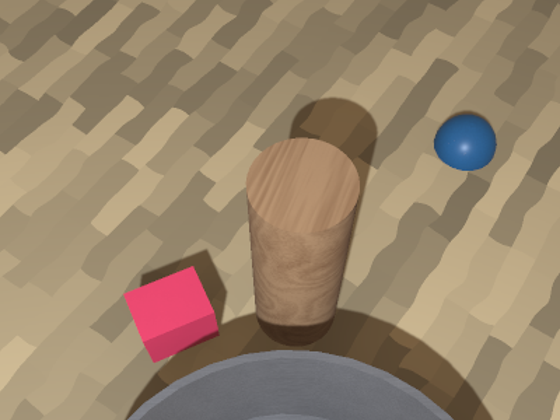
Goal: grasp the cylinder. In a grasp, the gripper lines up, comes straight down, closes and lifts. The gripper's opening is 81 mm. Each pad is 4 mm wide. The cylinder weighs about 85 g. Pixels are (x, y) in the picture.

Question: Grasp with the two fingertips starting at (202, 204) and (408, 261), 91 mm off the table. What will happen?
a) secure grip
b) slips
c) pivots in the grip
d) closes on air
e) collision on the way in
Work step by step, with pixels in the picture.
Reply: Way in: clear.
The fingers overlap it by 19 mm from their tips.
Width at the pads: 38 mm
Once gripped, the pads press on it about 10° from head-on.
Weight: about 85 g
Center of mass: (298, 257), 8 mm horizontally from the middle of where it's gripped
The pads can hold that.
Answer: a
